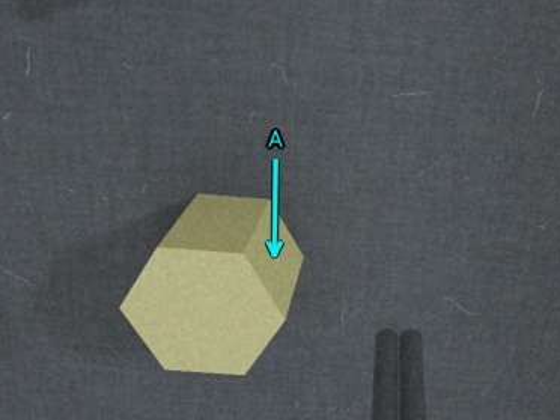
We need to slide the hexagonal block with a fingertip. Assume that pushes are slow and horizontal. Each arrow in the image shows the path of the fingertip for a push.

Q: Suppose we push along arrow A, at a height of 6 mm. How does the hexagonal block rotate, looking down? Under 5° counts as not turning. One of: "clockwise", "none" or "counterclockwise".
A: clockwise
